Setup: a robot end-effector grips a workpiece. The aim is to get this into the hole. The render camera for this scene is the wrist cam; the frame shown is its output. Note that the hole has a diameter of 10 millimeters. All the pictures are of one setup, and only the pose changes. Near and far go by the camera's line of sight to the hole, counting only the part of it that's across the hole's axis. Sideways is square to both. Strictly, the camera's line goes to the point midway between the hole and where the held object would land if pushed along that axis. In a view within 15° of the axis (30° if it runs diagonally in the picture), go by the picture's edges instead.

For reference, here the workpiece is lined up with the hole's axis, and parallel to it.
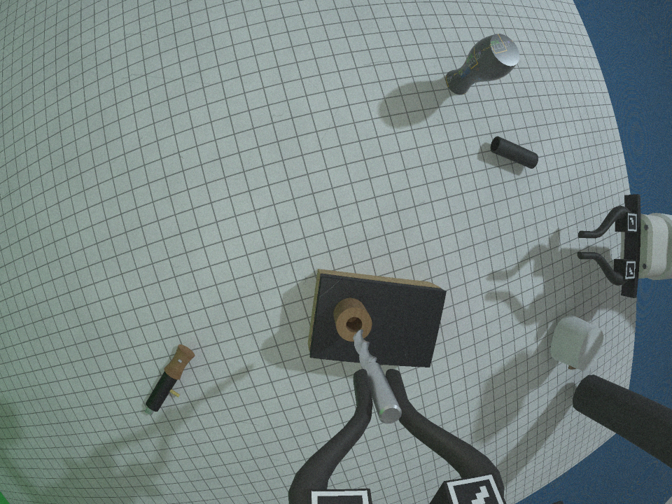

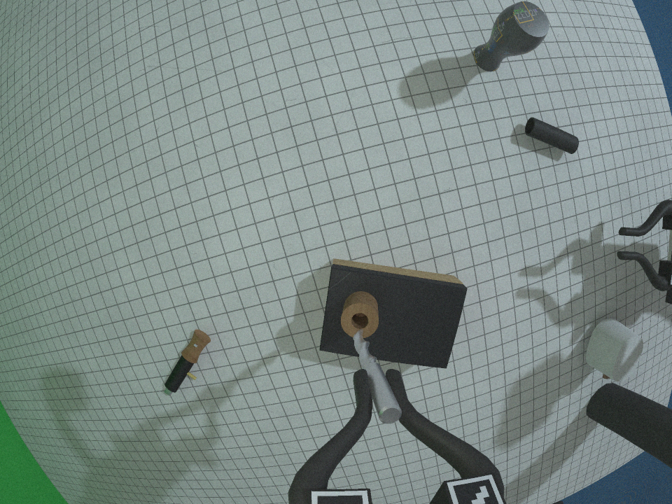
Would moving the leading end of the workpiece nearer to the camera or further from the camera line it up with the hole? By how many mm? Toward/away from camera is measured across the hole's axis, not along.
5.1 mm nearer
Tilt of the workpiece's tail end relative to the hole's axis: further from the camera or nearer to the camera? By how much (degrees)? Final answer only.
4 degrees nearer
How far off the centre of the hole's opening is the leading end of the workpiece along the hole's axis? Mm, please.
8.6 mm

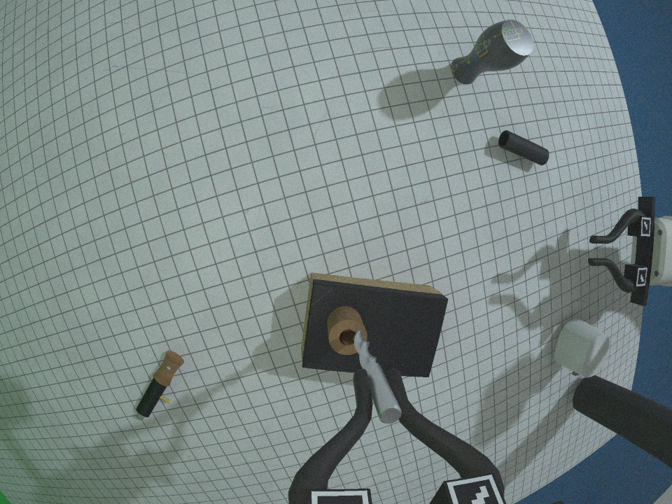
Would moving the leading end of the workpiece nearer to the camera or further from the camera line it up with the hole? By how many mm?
1.4 mm further
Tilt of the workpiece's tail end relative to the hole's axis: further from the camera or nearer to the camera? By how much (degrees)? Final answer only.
3 degrees nearer
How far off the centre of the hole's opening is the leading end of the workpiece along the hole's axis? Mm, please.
3.2 mm

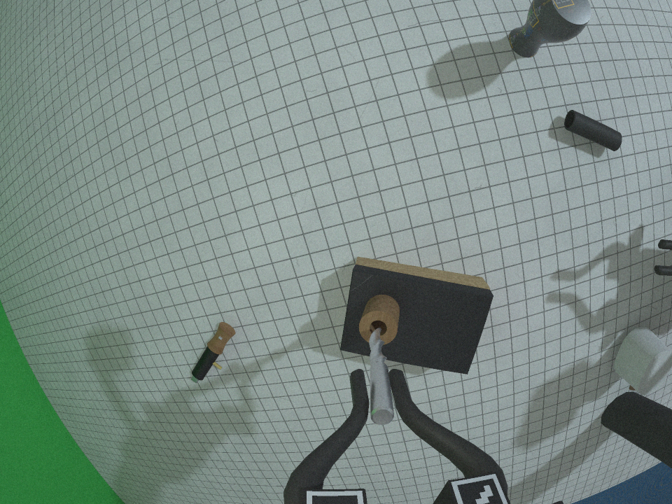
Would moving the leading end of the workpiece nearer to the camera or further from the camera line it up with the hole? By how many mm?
1.8 mm nearer
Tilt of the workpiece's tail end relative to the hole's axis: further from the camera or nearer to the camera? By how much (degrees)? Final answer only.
9 degrees nearer
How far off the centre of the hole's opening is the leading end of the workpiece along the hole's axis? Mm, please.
2.9 mm

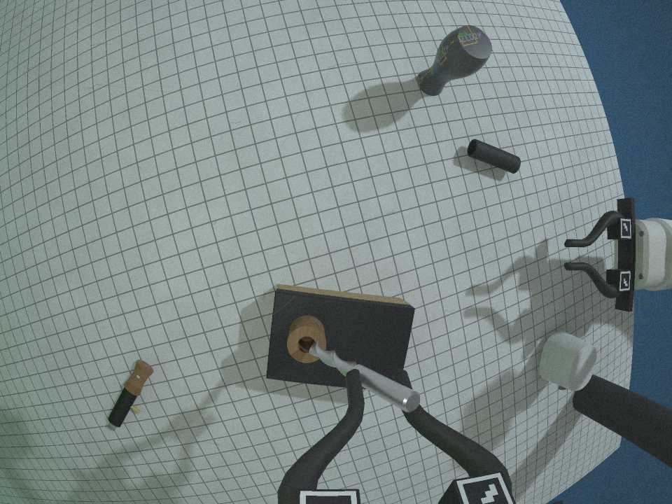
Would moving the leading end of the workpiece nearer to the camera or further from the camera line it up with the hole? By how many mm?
0.2 mm further
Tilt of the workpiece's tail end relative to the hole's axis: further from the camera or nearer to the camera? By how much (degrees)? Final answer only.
4 degrees nearer
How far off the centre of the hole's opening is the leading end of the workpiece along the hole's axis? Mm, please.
5.2 mm

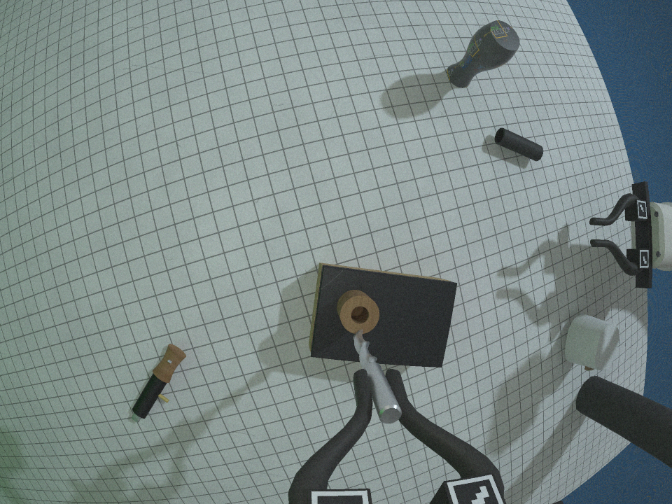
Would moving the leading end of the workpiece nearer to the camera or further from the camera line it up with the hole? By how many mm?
9.2 mm nearer
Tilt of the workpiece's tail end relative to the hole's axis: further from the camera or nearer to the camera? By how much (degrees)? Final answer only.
4 degrees further
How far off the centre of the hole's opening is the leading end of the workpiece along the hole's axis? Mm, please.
Hard to tell when looking along the axis: about 0 to 8 mm. A side view would help.

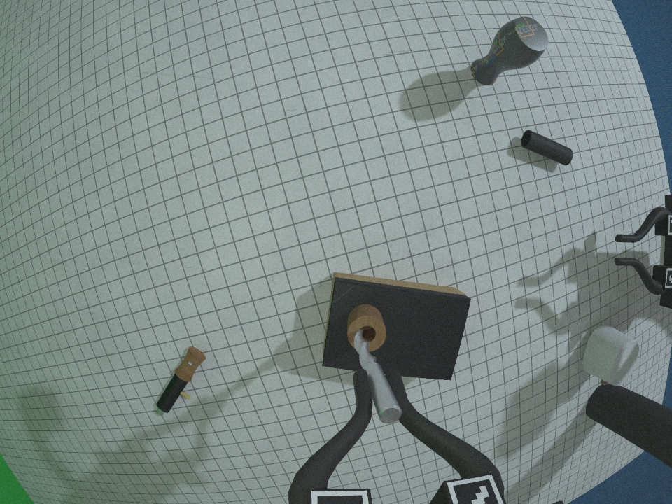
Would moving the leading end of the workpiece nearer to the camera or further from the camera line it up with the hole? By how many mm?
0.9 mm further
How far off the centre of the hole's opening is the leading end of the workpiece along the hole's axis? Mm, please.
1.6 mm

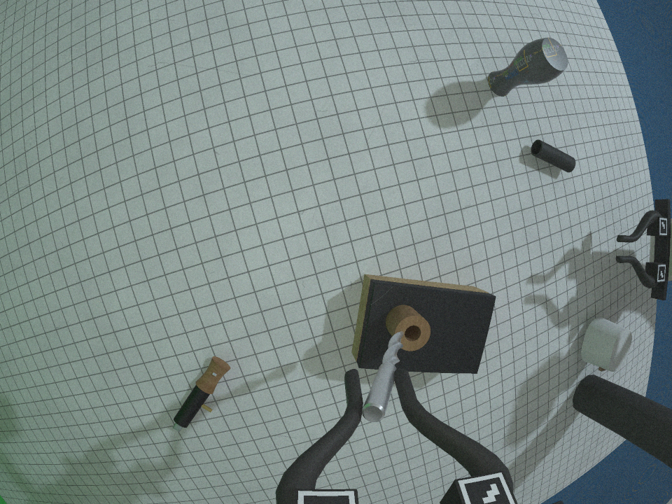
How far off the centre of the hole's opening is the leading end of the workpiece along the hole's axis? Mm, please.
5.6 mm
